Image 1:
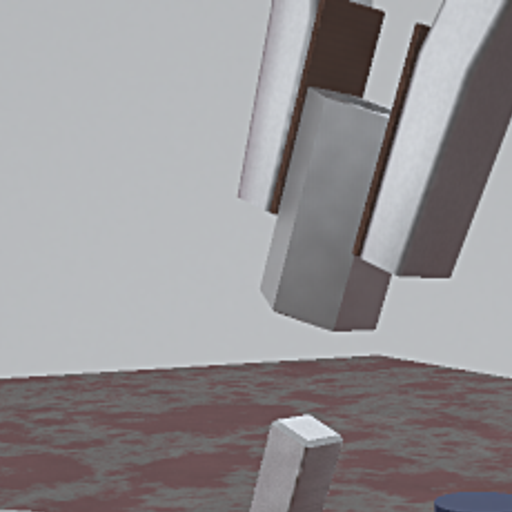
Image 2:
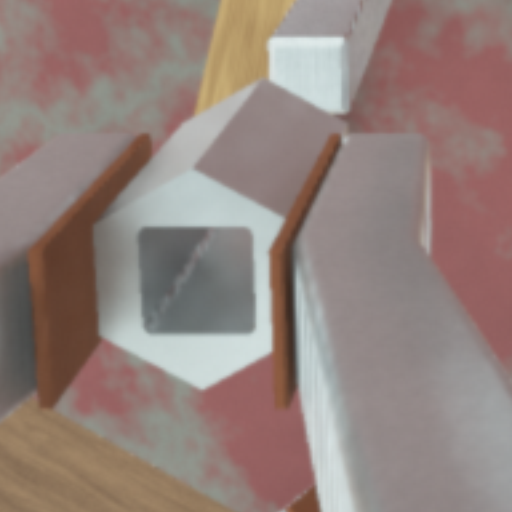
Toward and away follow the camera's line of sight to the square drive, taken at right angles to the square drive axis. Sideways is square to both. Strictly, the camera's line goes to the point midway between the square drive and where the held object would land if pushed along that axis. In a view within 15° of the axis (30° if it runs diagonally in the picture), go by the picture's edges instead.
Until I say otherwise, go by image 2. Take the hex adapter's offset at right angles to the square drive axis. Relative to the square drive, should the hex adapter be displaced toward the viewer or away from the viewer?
Toward the viewer
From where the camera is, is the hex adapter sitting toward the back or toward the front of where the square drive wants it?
back
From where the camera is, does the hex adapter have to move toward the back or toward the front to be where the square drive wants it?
front
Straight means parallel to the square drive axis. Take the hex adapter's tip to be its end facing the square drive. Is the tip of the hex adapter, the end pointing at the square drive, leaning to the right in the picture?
Yes
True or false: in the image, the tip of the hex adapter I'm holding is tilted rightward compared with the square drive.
True
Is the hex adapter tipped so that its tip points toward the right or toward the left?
Its tip points toward the right.
